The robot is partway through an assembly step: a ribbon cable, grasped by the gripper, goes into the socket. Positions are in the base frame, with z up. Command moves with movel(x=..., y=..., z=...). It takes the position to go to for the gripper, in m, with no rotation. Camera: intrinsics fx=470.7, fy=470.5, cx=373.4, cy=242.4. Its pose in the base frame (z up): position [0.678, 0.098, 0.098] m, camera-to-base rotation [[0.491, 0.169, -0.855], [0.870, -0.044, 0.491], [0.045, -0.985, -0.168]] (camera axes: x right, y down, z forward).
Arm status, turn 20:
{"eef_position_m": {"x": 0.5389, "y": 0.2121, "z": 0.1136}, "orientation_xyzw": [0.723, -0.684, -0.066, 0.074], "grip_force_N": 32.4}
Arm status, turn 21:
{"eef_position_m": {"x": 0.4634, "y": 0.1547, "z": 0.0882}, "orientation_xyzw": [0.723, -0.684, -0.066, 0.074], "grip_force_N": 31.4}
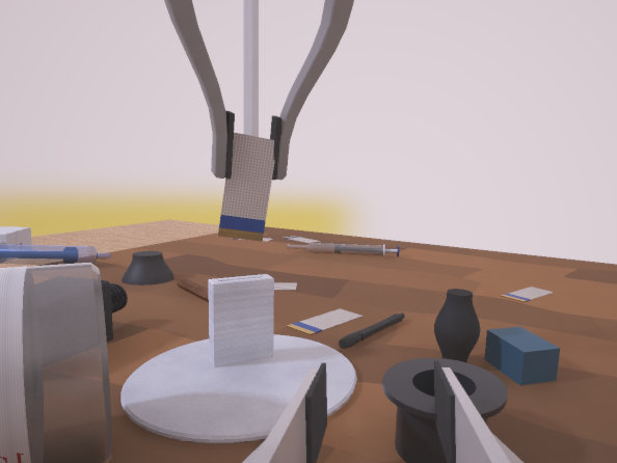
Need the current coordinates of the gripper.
{"x": 0.4634, "y": 0.1547, "z": 0.0882}

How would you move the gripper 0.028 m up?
movel(x=0.4634, y=0.1547, z=0.1162)

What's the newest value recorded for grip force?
31.4 N

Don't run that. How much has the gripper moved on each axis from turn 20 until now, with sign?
{"x": -0.0755, "y": -0.0574, "z": -0.0254}
